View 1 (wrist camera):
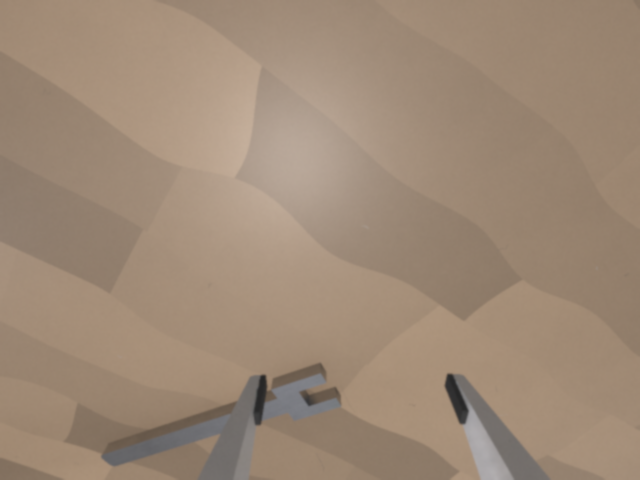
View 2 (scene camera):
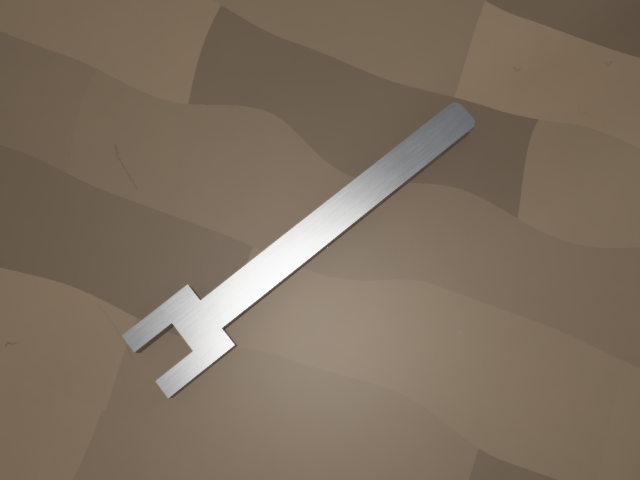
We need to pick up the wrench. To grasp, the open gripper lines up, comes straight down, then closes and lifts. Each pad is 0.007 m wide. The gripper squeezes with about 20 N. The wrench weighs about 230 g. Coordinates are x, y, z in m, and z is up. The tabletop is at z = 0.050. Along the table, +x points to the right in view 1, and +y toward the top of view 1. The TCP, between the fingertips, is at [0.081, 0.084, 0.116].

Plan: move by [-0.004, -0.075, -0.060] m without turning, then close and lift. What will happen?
A finger hits the wrench on the way in.

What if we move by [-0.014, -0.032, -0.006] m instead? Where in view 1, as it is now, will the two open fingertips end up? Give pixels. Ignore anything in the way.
[244, 418] and [398, 417]

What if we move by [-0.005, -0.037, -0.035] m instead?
[271, 375] and [402, 374]
